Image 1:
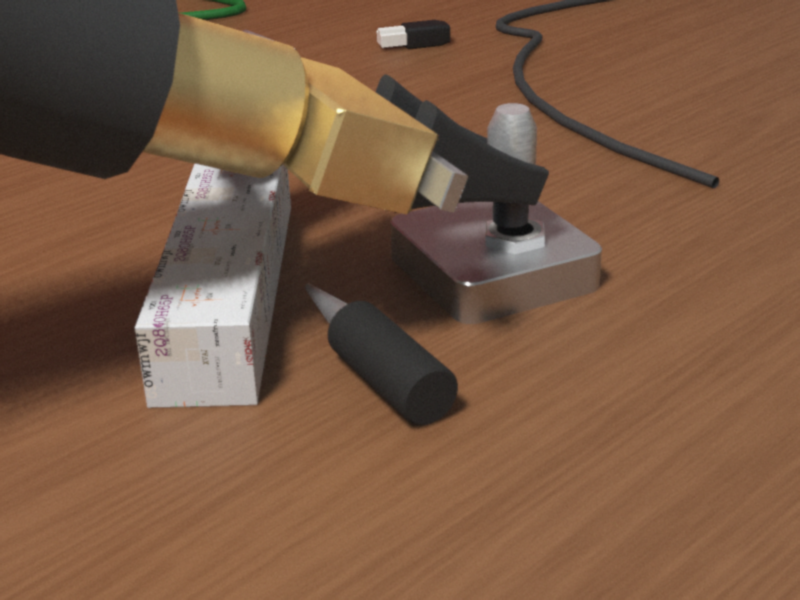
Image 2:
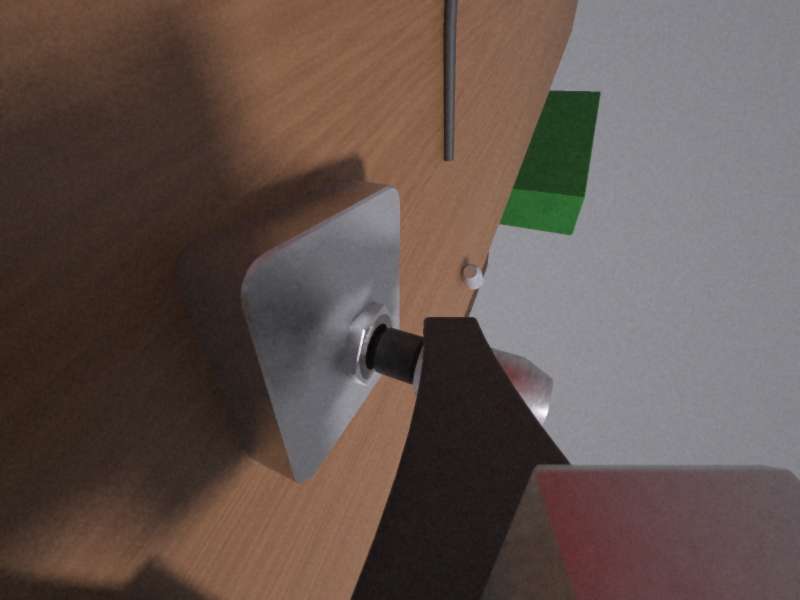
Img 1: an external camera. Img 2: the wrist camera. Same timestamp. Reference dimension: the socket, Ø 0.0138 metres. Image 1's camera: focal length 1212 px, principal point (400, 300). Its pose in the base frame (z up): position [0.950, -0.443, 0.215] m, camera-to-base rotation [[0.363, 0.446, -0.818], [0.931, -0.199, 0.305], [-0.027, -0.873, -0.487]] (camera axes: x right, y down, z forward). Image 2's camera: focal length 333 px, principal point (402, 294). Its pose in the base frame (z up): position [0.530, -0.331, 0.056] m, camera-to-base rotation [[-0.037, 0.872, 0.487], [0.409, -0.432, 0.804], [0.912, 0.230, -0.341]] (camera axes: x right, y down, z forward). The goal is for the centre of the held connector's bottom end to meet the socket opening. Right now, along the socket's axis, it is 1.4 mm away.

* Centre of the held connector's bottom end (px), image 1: (510, 224)
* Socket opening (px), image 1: (515, 228)
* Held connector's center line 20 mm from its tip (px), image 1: (511, 174)
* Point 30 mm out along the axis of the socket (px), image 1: (516, 152)
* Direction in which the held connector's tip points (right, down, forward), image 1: [0.03, 0.87, 0.49]
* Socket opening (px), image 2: (377, 346)
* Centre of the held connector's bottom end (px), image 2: (379, 348)
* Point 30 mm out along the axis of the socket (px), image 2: (480, 379)
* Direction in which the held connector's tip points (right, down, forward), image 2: [-0.91, -0.23, 0.34]
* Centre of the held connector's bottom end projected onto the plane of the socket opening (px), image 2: (374, 346)
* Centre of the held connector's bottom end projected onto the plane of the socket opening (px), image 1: (510, 228)

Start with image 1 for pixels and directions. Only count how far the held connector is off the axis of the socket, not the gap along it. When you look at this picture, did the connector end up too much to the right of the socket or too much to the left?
left

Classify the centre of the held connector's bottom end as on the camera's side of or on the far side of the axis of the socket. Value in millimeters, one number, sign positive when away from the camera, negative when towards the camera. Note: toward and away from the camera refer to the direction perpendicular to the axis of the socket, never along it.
0

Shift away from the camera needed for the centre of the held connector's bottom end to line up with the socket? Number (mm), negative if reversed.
0
